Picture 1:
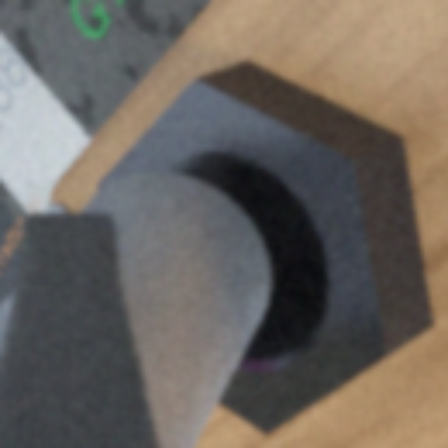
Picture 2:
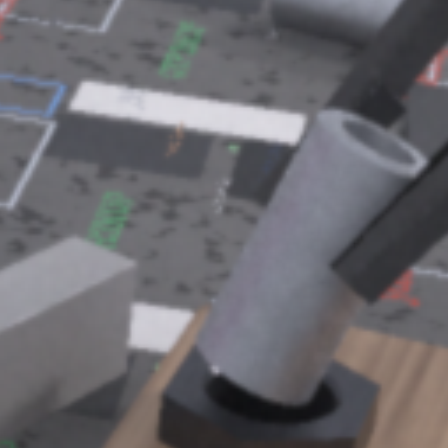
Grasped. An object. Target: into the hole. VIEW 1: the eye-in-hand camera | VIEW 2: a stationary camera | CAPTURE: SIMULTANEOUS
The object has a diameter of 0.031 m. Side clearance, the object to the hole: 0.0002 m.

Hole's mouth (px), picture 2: (272, 388)
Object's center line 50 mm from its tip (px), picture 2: (352, 189)
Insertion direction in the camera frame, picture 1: [0.68, -0.38, 0.63]
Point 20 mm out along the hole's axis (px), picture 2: (282, 314)

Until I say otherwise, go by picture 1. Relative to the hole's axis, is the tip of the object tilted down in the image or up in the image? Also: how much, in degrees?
Up, 16 degrees

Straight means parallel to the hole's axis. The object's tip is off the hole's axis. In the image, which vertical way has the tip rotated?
Up
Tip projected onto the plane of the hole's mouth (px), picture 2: (249, 392)
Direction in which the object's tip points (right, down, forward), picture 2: [-0.47, 0.83, 0.28]
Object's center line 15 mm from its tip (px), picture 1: (135, 318)

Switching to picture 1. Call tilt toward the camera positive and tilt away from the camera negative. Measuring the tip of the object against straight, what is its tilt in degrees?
-15°
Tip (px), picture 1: (168, 269)
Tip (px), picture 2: (252, 366)
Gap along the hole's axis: 7.0 mm

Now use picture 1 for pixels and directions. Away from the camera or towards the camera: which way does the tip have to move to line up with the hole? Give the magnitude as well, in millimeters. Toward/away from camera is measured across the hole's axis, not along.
Towards, 5.3 mm
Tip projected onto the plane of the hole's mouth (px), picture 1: (197, 254)

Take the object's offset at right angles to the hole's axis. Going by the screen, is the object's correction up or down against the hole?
The correction is down on the screen.
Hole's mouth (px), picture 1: (232, 265)
